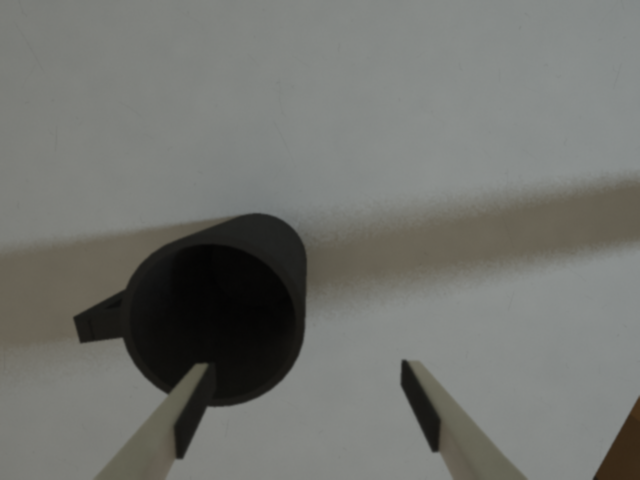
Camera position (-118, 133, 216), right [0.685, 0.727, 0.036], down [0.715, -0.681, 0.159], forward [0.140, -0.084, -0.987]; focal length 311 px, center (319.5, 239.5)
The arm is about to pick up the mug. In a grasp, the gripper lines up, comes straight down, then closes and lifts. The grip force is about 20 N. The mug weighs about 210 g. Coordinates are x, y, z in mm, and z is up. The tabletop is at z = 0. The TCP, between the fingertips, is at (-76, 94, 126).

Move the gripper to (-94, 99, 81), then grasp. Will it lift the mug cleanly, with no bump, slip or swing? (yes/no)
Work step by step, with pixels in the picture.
Open fingertips: (223, 283) and (353, 282)
Their height above the table: 81 mm
Way in: clear.
The fingers overlap it by 22 mm from their tips.
Width at the pads: 5 mm
Once gripped, the pads press on it head-on.
Weight: about 210 g
Center of mass: (233, 282), 39 mm horizontally from the middle of where it's gripped
The pads can hold that.
Answer: yes

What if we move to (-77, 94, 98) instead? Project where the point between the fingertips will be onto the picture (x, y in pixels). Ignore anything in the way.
(308, 332)

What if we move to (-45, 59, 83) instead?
(300, 411)
